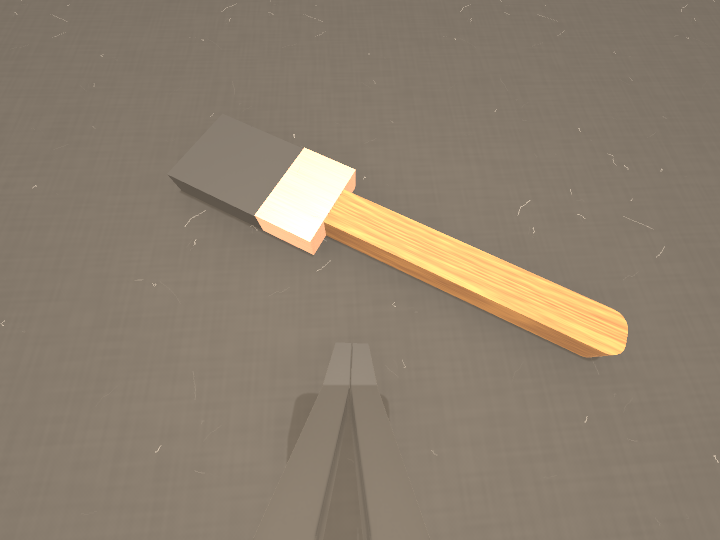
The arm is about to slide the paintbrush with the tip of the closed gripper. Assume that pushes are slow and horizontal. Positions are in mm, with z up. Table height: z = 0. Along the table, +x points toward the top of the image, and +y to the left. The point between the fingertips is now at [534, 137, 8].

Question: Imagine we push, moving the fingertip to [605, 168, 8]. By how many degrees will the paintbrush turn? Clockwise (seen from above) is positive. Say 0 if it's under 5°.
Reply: 15

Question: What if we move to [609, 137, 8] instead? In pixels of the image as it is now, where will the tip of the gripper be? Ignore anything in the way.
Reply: [353, 181]

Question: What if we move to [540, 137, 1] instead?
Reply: [351, 338]

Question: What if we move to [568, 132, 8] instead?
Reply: [364, 266]
